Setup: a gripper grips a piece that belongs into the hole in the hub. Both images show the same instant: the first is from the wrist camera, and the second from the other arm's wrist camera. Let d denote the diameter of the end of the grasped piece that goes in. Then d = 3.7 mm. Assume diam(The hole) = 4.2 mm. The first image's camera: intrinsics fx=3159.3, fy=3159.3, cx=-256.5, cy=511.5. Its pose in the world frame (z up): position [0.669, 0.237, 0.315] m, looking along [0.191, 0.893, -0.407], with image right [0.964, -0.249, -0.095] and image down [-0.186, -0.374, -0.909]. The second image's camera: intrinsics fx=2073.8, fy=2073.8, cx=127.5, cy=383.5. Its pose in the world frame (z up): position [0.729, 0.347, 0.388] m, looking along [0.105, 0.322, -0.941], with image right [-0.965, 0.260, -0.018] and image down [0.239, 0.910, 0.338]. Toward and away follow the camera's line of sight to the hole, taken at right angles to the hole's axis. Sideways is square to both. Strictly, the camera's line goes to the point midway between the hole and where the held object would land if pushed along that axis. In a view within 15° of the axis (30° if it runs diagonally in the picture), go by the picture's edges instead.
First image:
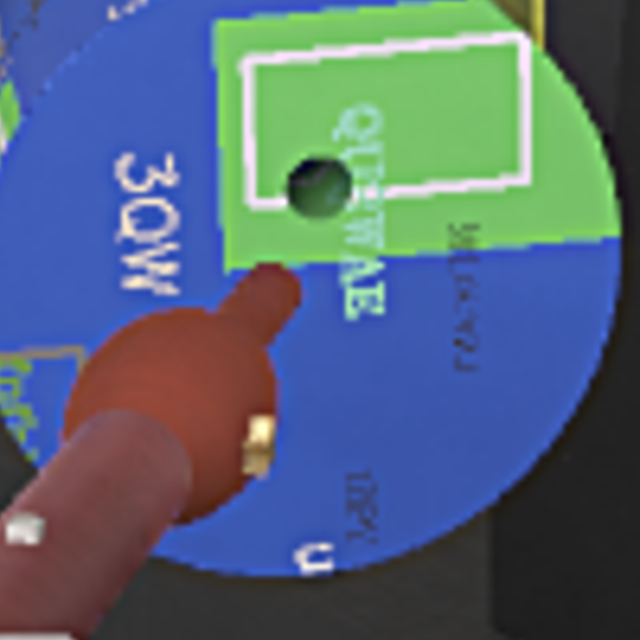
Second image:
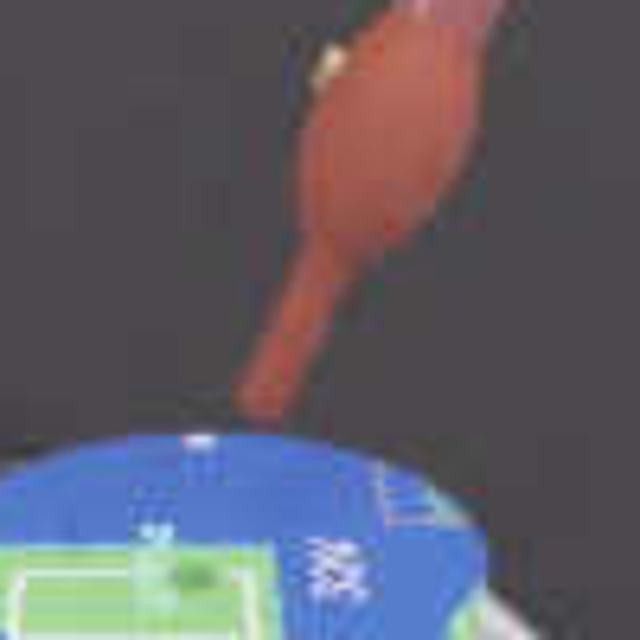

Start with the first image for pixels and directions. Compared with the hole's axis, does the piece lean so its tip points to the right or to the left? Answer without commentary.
Right
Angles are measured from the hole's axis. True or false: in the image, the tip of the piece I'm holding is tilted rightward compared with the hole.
True
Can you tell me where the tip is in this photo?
(272, 290)
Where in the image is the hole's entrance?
(319, 188)
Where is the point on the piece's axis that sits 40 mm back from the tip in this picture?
(71, 542)
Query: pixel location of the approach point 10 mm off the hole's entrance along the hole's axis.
(346, 233)
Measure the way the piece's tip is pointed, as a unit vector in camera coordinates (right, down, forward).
[0.38, -0.36, 0.85]
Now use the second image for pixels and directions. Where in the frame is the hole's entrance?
(191, 578)
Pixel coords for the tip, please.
(259, 409)
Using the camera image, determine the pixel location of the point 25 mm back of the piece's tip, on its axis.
(405, 93)
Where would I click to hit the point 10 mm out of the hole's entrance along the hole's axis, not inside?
(192, 453)
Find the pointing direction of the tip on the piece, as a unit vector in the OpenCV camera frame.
[-0.37, 0.85, 0.37]
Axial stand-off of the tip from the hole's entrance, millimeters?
12.4 mm
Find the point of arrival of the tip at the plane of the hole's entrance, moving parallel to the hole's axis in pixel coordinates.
(256, 563)
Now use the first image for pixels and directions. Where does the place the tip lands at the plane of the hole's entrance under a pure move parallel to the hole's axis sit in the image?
(242, 231)
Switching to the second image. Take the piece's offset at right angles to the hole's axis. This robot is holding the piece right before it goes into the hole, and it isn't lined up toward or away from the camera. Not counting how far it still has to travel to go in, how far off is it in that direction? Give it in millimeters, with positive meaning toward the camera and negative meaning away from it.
-2.5 mm
